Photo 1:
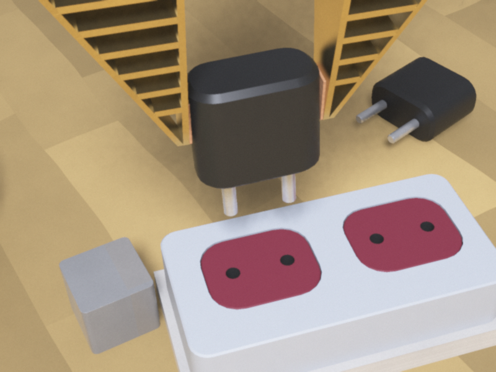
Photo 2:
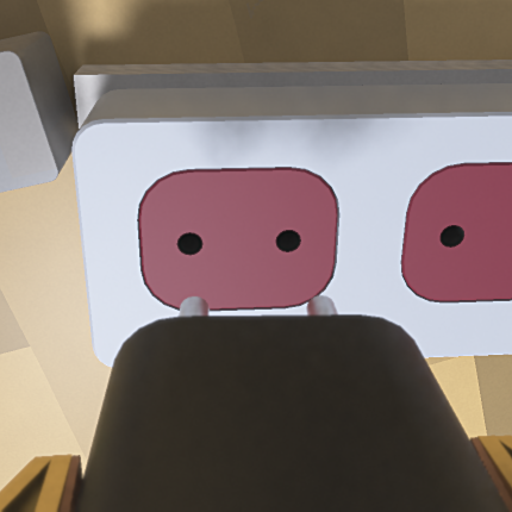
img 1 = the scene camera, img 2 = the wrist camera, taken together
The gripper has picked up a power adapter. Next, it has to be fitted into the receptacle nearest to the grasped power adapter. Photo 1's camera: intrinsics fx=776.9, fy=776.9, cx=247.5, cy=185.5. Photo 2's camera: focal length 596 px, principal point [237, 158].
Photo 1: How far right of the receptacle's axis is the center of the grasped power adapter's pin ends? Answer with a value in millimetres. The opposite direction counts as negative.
0.4

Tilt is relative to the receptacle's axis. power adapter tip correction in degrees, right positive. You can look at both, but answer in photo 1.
-2

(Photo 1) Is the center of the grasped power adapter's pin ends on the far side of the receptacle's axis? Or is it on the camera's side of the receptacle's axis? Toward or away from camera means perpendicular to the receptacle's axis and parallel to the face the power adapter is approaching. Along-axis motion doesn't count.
Far side

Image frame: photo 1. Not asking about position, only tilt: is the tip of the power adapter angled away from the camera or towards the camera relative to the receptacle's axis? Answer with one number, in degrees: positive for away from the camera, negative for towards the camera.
-3

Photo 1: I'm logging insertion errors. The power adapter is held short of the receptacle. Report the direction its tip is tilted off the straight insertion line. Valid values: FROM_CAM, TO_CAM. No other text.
TO_CAM

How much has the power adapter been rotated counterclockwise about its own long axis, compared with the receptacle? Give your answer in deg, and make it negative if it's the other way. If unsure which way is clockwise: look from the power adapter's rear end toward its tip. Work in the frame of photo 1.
-1
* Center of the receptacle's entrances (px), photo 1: [260, 266]
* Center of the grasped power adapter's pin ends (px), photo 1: [260, 206]
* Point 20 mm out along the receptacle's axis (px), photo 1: [259, 225]
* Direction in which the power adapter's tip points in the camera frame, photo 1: [0.06, 0.76, 0.64]
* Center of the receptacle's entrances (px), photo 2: [239, 242]
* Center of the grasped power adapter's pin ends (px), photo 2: [257, 307]
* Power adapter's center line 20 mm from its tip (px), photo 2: [269, 395]
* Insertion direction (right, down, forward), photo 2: [-0.06, -0.35, 0.94]
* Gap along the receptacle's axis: 25.5 mm
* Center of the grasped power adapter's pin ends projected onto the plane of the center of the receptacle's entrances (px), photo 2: [245, 229]
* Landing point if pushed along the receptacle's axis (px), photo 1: [261, 259]

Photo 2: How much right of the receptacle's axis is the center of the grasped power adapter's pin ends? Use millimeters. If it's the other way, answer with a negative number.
1.6

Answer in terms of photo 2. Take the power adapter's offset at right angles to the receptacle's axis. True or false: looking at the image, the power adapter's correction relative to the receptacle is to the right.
False
